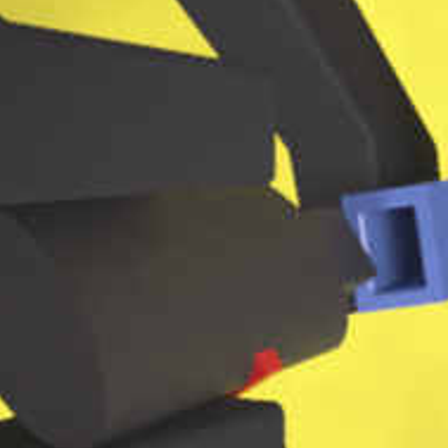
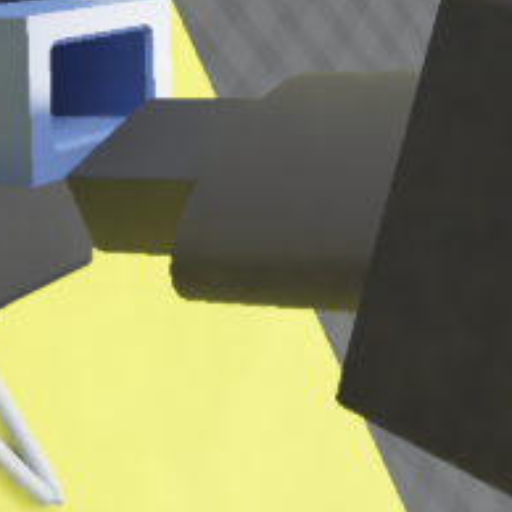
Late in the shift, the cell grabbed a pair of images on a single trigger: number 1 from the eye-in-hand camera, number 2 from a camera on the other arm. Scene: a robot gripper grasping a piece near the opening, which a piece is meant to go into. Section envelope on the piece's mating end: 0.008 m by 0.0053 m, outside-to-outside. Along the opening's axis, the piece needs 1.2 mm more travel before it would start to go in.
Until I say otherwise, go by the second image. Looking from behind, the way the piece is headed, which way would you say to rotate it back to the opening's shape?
Clockwise.
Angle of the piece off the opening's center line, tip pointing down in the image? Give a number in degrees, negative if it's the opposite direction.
1
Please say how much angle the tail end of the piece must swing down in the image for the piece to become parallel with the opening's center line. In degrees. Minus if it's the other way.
1
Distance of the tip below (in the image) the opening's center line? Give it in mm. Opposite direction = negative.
5.0
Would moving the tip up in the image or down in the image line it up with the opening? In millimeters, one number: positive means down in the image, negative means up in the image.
-5.0
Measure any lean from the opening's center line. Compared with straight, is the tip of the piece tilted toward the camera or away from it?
The tip is tilted 2° away from the camera.
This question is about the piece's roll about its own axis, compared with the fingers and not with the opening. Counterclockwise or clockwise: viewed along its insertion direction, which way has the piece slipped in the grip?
It has slipped counterclockwise in the grip.
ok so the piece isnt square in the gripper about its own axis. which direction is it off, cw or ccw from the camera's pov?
ccw
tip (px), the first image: (339, 253)
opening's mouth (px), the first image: (392, 249)
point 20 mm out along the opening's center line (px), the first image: (284, 280)
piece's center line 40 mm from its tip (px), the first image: (44, 319)
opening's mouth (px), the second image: (105, 84)
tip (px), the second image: (121, 172)
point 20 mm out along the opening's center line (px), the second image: (411, 91)
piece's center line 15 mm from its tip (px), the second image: (345, 179)
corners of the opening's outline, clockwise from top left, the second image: (53, 46), (149, 29), (152, 118), (56, 145)
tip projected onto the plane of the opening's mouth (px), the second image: (103, 171)
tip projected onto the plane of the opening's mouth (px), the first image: (345, 252)
